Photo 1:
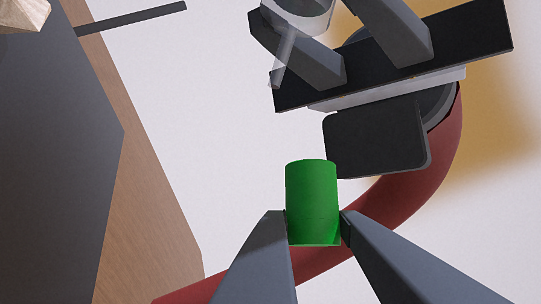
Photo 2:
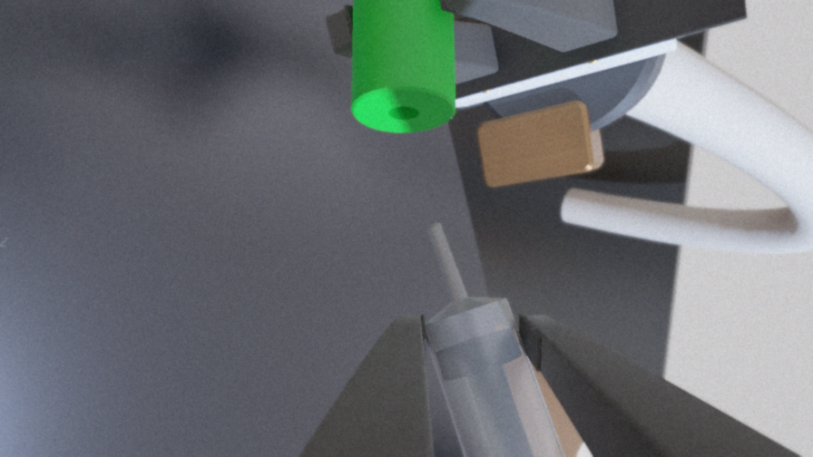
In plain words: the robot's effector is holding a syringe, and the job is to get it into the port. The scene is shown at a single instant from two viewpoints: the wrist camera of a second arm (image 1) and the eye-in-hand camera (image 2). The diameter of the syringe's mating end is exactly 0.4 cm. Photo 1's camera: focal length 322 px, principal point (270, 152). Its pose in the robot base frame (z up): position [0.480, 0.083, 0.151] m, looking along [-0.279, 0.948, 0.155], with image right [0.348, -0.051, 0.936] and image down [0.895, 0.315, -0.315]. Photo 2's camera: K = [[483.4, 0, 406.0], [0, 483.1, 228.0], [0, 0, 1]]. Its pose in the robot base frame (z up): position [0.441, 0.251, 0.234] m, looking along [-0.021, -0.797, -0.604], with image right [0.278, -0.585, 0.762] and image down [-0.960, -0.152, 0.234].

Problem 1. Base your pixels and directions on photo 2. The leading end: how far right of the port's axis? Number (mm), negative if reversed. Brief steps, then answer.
Leading end at (433, 225), port at (403, 113)
Gap along the axis ≈ 12.4 mm
Pushed straight in, it lands at (432, 174)
Its miss has a component of 27.6 px right
Scale that way ≈ 4.92 px/mm
Offset = 27.6 / 4.92 = 5.6 mm
Answer: 5.6
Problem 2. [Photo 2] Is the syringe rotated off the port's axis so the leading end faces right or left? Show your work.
Leading end at (433, 225)
50 mm back along its center line: (509, 444)
If it were straight, that would be at (437, 454)
The difference has a component of 72.1 px right
At about 4.72 px/mm, that's 72.1 / 4.72 = 15.3 mm
Its back end leans asin(15.3 / 50) = 18° that way, so its leading end points left
Answer: left
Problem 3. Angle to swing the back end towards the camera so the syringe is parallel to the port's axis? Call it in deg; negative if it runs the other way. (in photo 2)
-1
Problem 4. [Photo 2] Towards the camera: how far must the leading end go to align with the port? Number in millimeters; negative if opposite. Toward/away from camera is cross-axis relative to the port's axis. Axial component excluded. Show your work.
Photo 2: leading end at (433, 225), port at (403, 113)
Photo 1: leading end at (273, 86), port at (310, 165)
Let g be the gap along the axis, d the offset away from photo 2's camera, and s the offset to the right in photo 2
s ≈ 5.6 mm
In photo 2 it looks 25.5 mm out along the axis: 0.91 g + 0.41 d - 0.02 s = 25.5
In photo 1 it looks -8.7 mm across the axis (right is positive): -0.4 d + 0.92 s = -8.7
Solving: g = 12.5 mm, d = 34.6 mm
Answer: 34.6
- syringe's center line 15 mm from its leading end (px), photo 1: (288, 36)
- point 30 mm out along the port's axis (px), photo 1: (307, 89)
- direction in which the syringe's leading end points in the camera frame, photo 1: [-0.27, 0.95, -0.17]
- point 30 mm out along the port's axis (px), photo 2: (404, 292)
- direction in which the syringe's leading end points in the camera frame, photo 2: [-0.31, -0.93, 0.21]
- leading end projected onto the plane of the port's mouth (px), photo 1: (273, 130)
